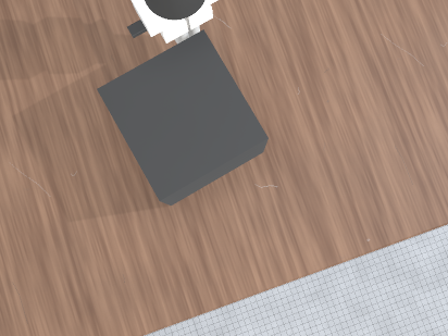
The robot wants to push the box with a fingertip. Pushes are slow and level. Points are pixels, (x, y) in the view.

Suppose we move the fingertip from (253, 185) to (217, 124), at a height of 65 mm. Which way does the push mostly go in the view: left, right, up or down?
up

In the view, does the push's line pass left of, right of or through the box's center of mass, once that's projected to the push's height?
Right of it

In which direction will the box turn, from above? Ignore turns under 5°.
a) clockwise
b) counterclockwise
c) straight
b
